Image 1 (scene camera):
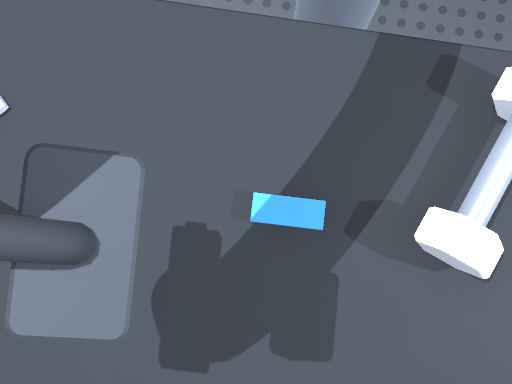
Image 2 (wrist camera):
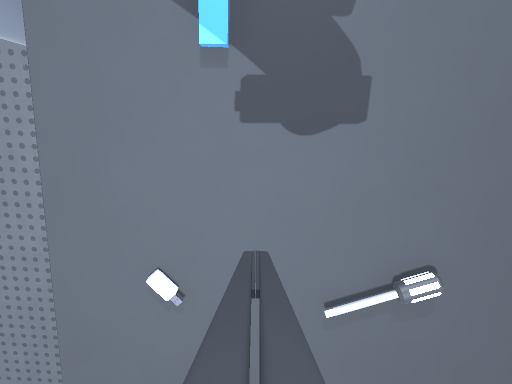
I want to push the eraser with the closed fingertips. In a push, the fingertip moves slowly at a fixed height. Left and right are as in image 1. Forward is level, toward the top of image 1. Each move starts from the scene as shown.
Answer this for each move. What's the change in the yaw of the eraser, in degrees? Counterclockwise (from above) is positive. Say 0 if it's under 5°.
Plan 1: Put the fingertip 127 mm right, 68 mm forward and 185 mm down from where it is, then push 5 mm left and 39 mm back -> 20
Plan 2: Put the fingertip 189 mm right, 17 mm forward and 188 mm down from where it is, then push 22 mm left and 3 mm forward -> 0
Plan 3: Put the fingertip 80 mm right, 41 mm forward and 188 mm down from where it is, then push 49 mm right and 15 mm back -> 0
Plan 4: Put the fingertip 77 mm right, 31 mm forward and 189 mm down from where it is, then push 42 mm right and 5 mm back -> 0
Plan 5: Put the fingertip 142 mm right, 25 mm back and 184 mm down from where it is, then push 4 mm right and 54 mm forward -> 30
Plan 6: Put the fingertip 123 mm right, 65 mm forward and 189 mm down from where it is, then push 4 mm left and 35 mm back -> 19
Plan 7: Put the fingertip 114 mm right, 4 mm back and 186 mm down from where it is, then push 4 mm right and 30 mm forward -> -24
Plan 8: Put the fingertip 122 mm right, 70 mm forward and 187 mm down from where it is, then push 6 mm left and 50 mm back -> 33
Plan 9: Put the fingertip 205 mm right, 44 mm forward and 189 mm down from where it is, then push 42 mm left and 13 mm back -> 0
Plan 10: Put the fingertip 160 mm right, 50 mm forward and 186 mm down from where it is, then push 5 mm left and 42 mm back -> -45
